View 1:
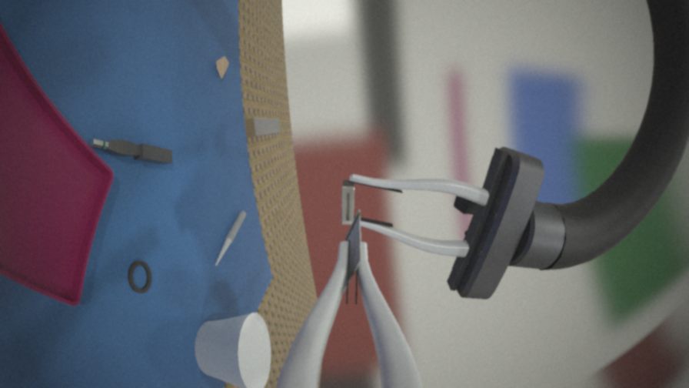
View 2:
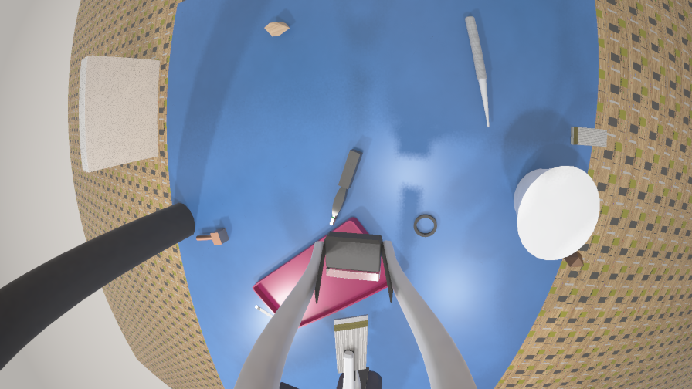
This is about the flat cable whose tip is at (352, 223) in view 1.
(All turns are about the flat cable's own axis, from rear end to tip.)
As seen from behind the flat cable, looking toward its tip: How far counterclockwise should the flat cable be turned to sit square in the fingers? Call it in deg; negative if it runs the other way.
23
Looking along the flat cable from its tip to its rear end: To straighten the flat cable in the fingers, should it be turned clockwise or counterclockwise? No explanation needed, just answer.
clockwise
